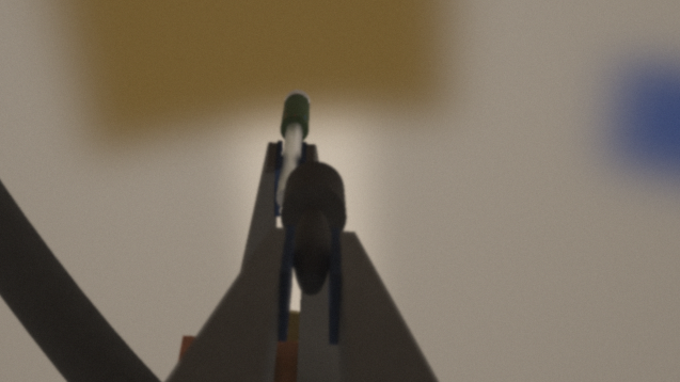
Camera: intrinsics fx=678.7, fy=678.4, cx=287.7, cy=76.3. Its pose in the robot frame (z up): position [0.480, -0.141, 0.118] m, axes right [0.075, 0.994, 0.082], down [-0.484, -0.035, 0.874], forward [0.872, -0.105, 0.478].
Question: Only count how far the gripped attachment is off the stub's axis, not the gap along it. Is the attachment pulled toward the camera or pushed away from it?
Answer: pulled
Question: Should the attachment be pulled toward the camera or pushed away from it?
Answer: pushed
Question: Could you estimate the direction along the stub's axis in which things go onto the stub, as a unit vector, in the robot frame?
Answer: [0.96, -0.06, 0.28]
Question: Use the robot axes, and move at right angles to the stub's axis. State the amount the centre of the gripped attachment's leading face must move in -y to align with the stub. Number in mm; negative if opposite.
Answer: 8
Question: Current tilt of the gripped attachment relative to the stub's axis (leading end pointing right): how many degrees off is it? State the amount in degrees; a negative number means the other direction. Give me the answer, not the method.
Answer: 1.0
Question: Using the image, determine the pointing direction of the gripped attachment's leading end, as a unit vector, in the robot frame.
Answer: [0.95, -0.04, 0.32]
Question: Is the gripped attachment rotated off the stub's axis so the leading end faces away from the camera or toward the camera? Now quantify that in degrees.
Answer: 2.5 degrees away
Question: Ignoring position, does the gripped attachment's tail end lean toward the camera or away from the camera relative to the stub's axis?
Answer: Toward
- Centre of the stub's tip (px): x=287, y=198
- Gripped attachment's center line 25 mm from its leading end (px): x=313, y=222
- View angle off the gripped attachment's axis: 19.4 degrees
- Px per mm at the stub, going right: 3.5
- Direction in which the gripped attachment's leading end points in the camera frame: [0.05, -0.17, 0.98]
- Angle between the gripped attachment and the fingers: 0.0 degrees
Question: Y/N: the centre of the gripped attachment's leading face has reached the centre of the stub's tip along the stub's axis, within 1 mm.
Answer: Yes
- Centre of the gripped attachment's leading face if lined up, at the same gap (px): x=287, y=199
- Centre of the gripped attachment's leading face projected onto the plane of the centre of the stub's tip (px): x=314, y=188
